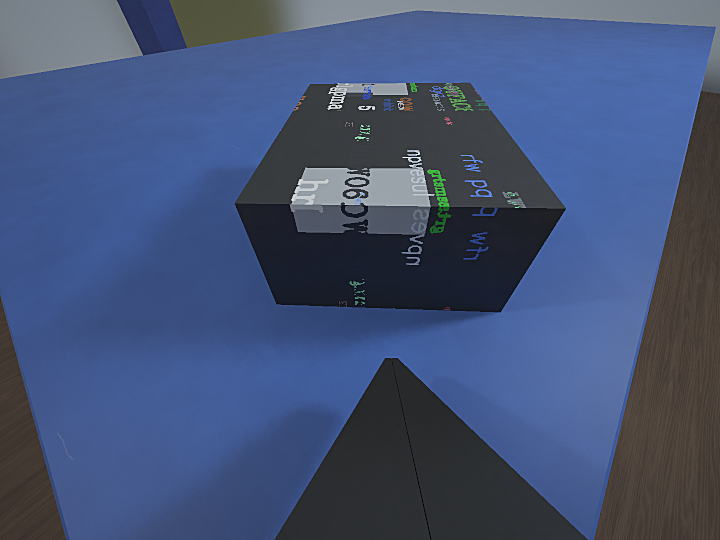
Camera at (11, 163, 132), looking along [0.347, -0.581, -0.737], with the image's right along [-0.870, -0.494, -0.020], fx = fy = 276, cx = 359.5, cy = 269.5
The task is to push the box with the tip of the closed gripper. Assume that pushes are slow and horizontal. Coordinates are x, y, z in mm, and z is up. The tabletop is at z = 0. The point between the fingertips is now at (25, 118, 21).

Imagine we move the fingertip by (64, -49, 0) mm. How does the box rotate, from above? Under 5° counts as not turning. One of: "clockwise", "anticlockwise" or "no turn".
clockwise
